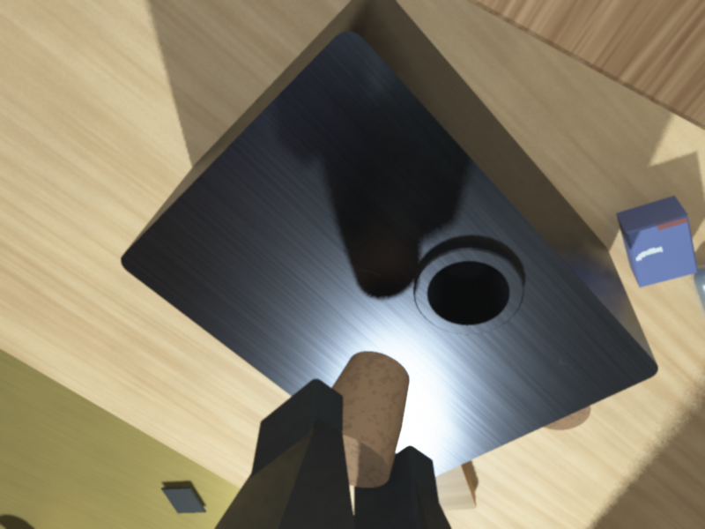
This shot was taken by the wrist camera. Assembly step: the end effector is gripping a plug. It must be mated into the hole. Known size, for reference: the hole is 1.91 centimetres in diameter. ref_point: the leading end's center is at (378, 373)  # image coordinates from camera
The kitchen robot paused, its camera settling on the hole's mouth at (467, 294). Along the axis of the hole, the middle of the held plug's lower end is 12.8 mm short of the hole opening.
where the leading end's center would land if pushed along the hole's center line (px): (383, 336)
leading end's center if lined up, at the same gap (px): (470, 330)

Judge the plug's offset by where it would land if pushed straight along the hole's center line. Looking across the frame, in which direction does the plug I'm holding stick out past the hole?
To the left.

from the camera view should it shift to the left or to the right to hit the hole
to the right

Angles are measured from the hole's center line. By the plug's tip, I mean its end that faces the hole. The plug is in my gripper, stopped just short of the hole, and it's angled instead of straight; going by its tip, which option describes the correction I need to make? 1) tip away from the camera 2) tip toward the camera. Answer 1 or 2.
1

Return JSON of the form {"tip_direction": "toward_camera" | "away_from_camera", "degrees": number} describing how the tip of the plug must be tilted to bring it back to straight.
{"tip_direction": "away_from_camera", "degrees": 6}

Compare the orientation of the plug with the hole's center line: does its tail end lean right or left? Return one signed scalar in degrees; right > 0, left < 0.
-12

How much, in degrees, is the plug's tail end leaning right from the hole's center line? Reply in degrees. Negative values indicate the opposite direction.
-12

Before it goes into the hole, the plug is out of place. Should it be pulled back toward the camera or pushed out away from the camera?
Pulled back
